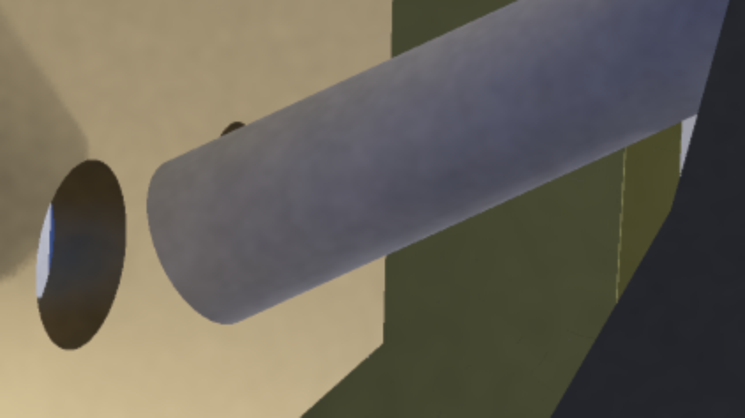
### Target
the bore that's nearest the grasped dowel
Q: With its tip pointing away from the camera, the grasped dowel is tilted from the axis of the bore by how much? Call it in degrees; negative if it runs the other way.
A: 10.4
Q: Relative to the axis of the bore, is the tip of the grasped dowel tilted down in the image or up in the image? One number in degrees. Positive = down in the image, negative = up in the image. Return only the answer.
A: 23.7
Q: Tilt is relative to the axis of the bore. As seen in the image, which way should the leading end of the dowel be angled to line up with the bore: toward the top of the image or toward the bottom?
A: top
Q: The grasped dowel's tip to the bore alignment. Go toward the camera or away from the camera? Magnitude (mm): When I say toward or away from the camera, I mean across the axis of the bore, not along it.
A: Toward, 1.7 mm
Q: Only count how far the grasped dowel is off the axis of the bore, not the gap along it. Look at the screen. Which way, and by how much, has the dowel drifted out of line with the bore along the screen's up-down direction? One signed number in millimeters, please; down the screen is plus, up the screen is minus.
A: -0.7 mm
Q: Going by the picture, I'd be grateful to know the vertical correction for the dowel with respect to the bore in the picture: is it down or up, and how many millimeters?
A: Down, 0.7 mm
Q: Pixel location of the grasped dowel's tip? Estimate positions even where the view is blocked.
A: (204, 240)
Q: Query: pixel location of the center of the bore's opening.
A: (84, 253)
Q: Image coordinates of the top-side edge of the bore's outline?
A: (95, 159)
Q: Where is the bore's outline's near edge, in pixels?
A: (37, 253)
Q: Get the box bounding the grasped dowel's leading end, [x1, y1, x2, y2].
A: [146, 159, 257, 323]
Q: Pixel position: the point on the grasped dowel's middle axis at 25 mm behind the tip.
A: (633, 45)
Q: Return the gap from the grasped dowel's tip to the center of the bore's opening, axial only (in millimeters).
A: 5.4 mm
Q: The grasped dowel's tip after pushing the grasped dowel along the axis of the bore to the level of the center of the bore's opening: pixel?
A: (101, 240)
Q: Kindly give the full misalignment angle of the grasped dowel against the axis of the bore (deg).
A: 25.7 degrees
